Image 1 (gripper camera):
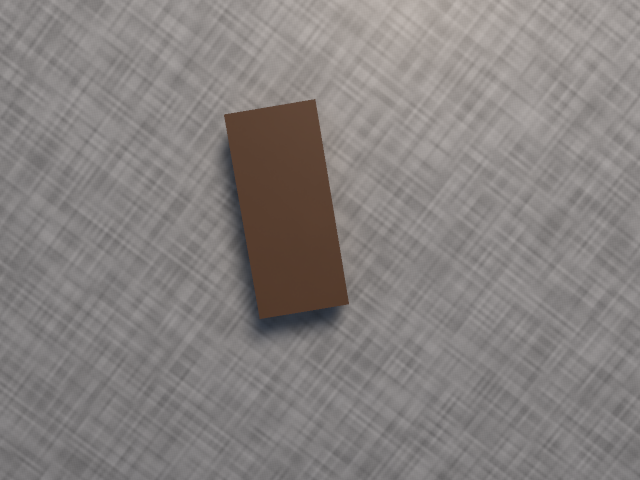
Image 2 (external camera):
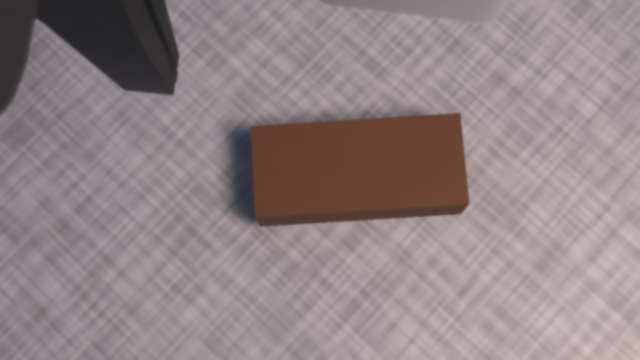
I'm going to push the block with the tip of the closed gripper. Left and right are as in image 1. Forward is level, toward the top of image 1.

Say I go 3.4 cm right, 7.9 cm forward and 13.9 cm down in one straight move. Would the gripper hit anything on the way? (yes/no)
no
